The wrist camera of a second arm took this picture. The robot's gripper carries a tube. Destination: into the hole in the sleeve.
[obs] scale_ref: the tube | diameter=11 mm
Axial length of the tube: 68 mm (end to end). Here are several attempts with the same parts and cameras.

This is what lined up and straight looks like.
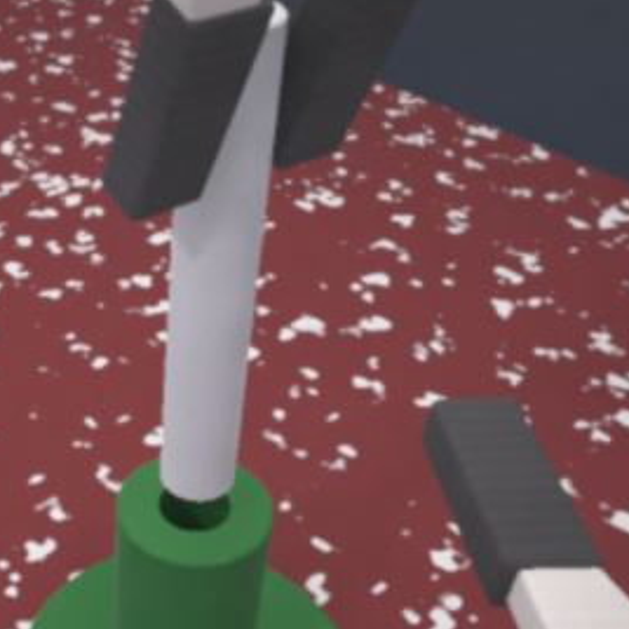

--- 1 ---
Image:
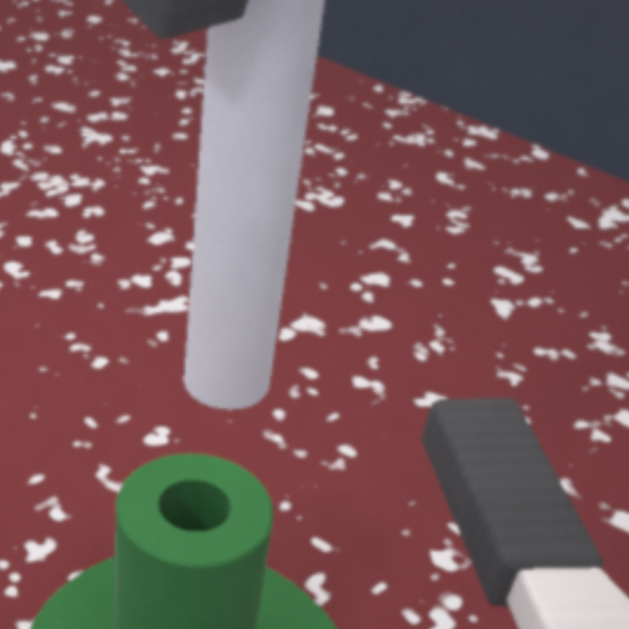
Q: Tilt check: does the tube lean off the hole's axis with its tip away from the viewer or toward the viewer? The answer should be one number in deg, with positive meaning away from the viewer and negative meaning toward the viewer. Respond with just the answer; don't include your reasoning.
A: 2

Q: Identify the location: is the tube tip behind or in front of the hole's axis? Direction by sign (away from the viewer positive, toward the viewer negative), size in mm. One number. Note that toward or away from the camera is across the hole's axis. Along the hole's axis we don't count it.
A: -5.3

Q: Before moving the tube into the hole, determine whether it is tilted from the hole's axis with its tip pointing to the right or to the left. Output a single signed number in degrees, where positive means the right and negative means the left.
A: 0

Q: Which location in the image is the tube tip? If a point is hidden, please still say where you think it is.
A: [226, 380]

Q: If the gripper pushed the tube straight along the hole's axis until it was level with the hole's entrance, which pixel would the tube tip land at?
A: [211, 532]

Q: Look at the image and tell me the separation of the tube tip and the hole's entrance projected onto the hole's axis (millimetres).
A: 29.1 mm

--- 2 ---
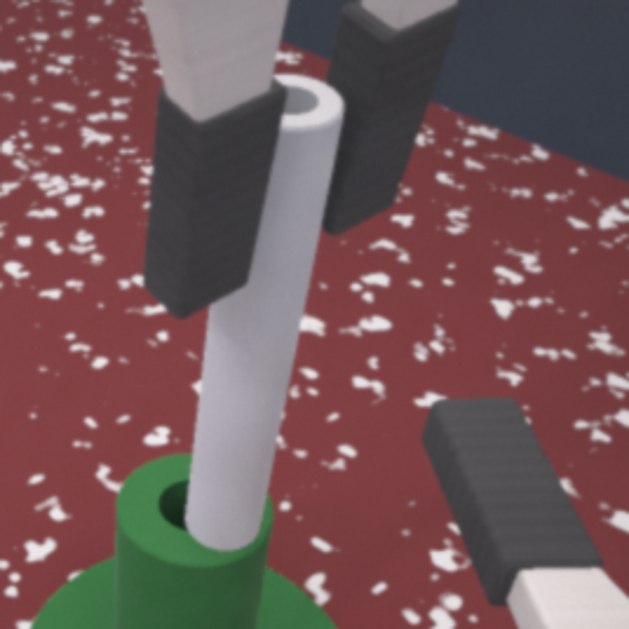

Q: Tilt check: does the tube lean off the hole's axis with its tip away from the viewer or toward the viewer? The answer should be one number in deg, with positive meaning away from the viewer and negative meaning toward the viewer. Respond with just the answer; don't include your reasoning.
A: 5

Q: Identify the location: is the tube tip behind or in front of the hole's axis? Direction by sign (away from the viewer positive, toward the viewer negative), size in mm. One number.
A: -4.5

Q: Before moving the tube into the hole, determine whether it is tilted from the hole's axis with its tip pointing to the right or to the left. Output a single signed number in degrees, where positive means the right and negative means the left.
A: -2

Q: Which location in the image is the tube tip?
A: [222, 520]

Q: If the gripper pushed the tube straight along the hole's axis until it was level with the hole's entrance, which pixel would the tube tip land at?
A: [221, 529]

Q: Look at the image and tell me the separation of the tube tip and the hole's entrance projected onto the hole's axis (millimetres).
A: 2.0 mm
